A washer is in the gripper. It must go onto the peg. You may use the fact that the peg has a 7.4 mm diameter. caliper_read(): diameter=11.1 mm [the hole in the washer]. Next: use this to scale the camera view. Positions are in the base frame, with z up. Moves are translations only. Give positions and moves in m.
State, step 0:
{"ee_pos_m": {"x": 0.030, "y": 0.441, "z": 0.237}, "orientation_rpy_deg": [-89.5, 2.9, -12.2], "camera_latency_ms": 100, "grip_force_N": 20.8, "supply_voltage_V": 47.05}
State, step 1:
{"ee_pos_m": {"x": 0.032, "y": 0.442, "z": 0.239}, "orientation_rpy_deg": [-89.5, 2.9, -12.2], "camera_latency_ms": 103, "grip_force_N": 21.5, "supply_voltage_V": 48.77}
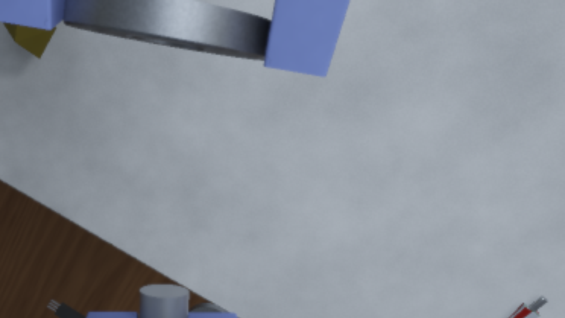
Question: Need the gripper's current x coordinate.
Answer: 0.032 m

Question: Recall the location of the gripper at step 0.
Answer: {"x": 0.030, "y": 0.441, "z": 0.237}
